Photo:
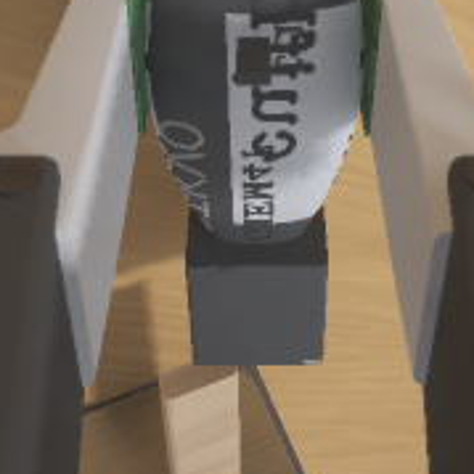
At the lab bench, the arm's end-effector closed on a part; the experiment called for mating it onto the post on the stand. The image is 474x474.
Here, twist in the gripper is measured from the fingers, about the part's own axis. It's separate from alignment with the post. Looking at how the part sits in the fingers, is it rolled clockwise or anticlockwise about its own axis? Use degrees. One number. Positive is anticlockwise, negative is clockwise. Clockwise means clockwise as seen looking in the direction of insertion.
0
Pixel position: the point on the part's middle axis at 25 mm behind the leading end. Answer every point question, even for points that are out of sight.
(256, 230)
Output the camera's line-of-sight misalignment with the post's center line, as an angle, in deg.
28
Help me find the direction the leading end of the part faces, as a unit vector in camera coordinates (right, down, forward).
[0.01, 0.83, 0.55]
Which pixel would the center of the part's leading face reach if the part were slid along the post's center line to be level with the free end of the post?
(257, 348)
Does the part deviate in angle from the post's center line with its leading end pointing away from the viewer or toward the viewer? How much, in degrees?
6° toward
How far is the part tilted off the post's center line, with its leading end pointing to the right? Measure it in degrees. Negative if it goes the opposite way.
1
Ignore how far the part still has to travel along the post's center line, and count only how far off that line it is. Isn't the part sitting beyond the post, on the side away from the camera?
Yes
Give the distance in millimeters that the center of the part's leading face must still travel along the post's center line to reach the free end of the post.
5.1 mm
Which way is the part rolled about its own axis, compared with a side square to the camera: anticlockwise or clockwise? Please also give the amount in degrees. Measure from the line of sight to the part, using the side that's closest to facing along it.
1° clockwise
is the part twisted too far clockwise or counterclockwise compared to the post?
clockwise
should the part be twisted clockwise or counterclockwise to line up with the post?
counterclockwise
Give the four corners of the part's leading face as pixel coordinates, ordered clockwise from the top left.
(196, 301), (318, 300), (323, 365), (192, 367)
